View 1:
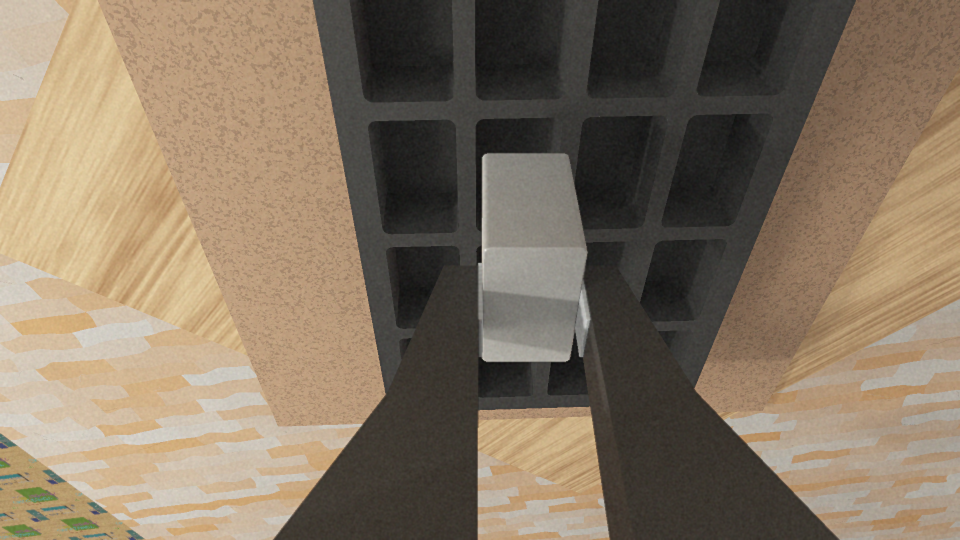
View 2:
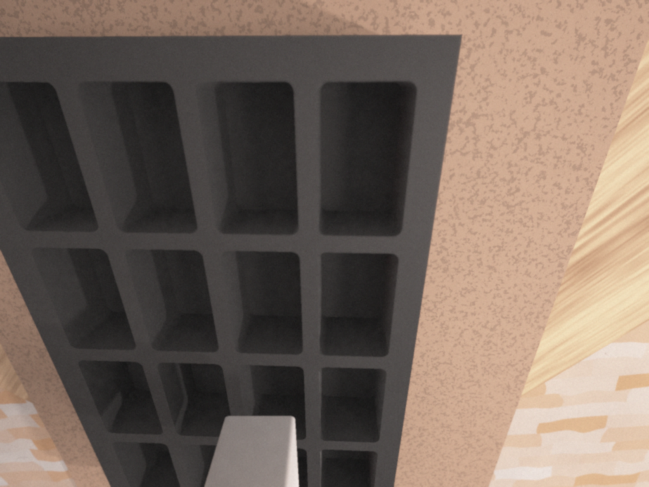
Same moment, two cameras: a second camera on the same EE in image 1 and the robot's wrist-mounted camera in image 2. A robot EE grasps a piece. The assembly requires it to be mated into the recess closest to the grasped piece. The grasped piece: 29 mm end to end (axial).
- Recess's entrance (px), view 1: (516, 179)
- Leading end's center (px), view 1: (522, 212)
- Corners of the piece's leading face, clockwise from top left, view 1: (482, 152), (569, 152), (556, 263), (482, 263)
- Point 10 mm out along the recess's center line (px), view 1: (519, 204)
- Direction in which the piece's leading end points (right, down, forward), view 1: [0.00, -0.69, 0.73]
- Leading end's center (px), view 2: (264, 453)
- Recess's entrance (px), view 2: (273, 404)
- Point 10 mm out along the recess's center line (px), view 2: (267, 435)
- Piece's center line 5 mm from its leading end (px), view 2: (261, 473)
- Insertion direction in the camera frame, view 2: [0.04, -0.43, 0.90]
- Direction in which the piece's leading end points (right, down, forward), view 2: [0.00, -0.43, 0.90]
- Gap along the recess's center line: 14.5 mm
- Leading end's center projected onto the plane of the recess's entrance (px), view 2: (273, 407)
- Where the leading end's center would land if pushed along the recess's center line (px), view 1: (516, 175)
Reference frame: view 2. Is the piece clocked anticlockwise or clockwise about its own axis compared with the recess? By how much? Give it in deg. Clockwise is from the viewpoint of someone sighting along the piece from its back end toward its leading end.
0°
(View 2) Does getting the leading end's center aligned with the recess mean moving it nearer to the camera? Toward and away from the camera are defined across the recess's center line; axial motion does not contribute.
Yes
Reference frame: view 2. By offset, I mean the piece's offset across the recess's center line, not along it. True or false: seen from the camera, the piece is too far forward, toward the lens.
False
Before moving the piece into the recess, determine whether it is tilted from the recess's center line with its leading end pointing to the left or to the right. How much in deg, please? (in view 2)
2° left
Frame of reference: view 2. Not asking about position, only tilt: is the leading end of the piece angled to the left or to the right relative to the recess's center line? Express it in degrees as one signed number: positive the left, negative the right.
+2
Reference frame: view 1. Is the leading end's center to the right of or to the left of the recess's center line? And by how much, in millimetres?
0.3 mm right
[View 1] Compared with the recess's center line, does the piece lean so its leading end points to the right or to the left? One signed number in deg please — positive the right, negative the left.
+2
